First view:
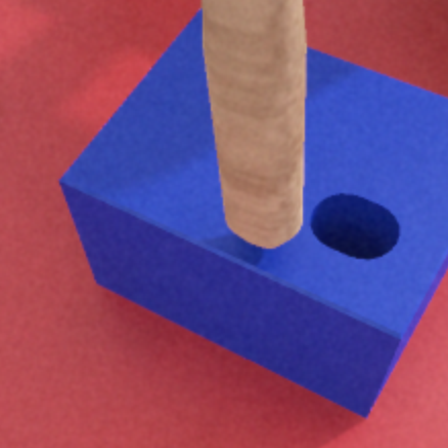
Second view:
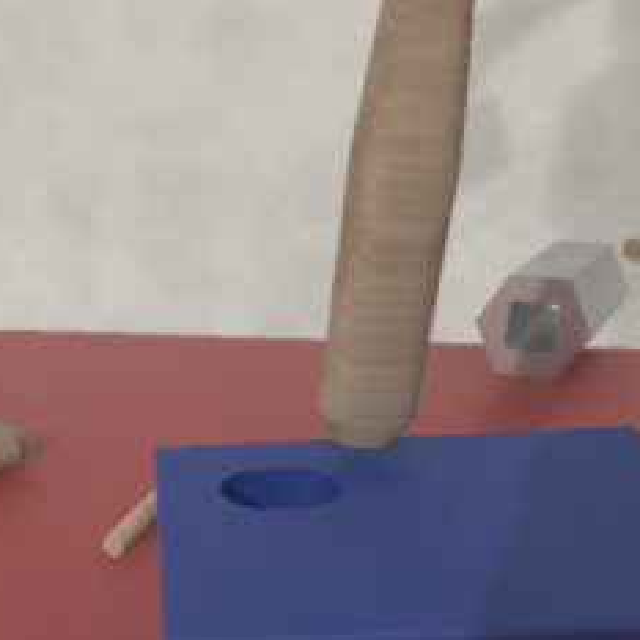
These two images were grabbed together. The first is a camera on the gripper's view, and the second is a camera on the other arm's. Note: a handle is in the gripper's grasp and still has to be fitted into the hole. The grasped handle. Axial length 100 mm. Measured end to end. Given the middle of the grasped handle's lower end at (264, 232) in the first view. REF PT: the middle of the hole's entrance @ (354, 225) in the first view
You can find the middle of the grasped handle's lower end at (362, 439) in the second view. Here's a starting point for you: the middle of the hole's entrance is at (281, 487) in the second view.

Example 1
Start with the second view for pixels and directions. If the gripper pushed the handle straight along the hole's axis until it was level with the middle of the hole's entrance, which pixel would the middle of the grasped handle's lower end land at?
(361, 453)
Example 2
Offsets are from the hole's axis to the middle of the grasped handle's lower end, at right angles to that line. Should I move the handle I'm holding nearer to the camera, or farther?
I should move it nearer.
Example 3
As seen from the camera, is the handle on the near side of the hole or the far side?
far
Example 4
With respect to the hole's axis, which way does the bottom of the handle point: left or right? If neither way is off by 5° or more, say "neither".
neither
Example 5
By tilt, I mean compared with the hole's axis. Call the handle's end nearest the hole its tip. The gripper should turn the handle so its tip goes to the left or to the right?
So the tip goes to the right.
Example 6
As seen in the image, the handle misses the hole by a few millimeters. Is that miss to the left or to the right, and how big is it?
To the right, 10.8 mm
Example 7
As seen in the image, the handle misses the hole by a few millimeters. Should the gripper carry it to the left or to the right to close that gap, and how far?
To the left, 10.8 mm
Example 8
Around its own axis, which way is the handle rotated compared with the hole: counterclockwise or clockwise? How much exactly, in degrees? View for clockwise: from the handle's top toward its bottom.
3° counterclockwise
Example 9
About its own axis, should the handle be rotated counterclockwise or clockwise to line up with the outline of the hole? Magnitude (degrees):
3° clockwise
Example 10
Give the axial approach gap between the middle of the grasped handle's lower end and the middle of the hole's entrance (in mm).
2.1
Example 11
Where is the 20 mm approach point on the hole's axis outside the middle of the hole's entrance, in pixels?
(285, 340)
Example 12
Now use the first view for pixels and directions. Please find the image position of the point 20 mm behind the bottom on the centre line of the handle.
(259, 145)
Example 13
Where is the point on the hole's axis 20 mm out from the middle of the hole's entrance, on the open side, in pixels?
(373, 142)
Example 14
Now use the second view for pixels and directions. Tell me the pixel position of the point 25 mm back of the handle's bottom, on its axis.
(389, 257)
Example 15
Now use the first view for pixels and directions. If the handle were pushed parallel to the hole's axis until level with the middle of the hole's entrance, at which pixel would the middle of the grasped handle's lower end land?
(264, 240)
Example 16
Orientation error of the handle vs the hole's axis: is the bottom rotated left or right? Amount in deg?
4° right
